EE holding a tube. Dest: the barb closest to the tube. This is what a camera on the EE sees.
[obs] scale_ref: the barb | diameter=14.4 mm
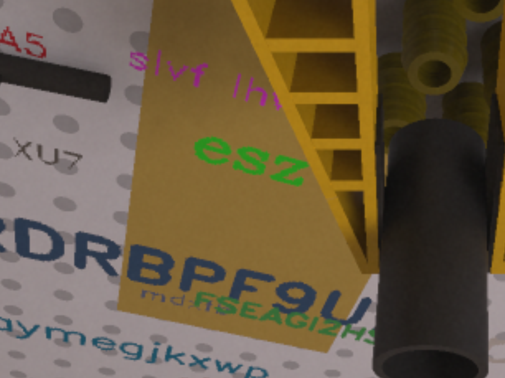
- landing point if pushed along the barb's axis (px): (436, 61)
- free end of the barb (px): (434, 74)
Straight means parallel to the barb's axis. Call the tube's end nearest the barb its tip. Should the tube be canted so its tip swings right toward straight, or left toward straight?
Left
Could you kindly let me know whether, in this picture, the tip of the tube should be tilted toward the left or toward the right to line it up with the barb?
The tip should be tilted toward the left.
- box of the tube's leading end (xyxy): [388, 117, 485, 179]
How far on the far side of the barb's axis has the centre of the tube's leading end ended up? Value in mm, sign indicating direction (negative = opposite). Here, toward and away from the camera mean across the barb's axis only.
-3.1
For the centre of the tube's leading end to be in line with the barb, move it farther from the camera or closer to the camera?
farther
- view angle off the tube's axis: 50°
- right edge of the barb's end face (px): (461, 73)
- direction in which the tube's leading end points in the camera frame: [0.05, -0.84, 0.54]
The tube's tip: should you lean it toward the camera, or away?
away
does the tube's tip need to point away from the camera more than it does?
yes
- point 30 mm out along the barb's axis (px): (434, 176)
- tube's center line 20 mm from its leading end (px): (434, 240)
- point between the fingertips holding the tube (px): (433, 245)
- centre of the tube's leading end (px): (437, 150)
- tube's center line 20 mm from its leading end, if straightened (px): (437, 233)
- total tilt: 7°
